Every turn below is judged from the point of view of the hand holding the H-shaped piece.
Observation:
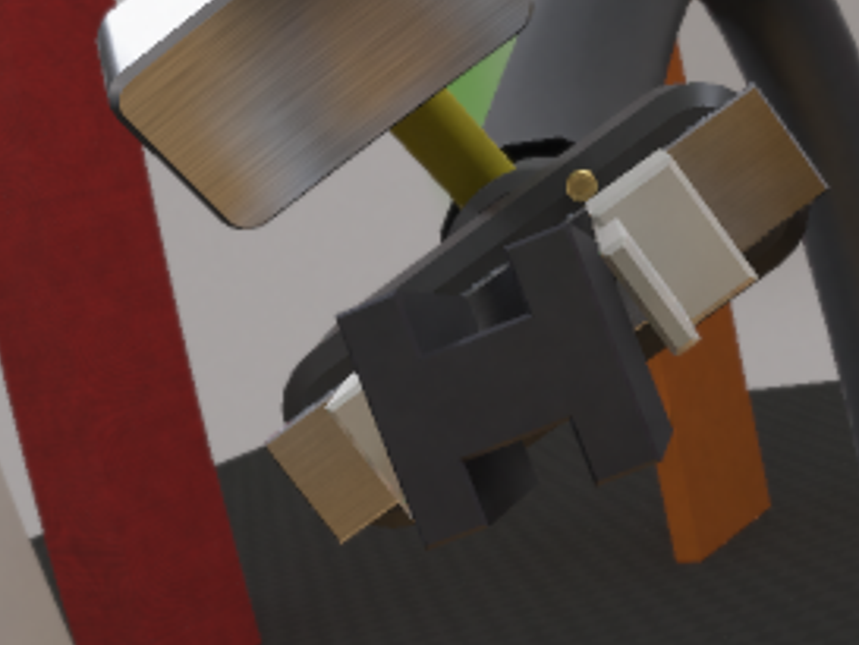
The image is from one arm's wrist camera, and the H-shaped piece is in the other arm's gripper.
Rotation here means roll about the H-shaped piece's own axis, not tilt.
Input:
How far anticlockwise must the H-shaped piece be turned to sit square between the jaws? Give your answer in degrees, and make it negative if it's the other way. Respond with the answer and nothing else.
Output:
-14

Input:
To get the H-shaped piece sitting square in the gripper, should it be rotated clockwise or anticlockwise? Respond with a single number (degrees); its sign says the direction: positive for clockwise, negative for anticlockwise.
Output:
+14
